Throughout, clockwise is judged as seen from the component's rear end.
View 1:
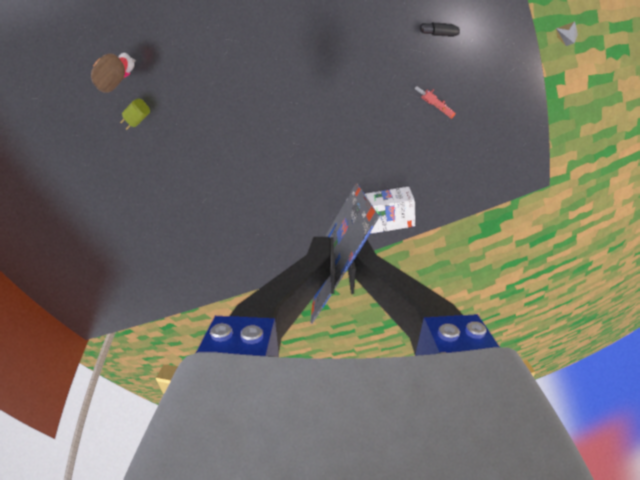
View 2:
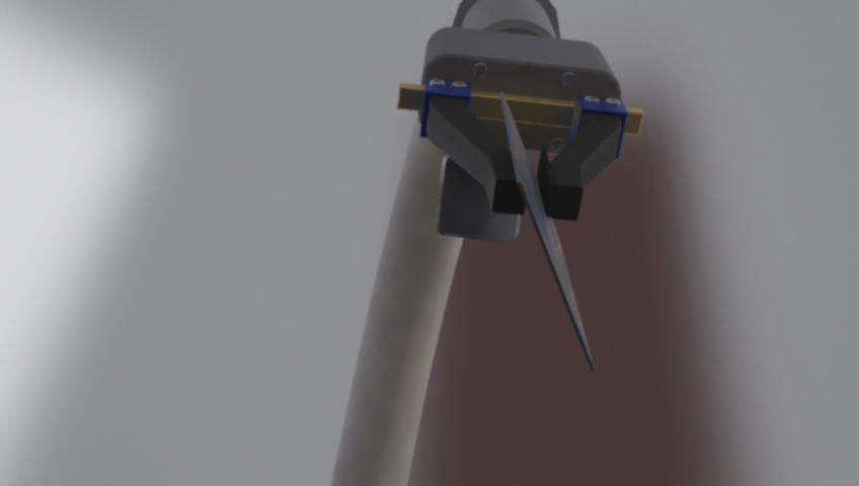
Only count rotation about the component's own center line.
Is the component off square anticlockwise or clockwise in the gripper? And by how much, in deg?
Clockwise, 28°
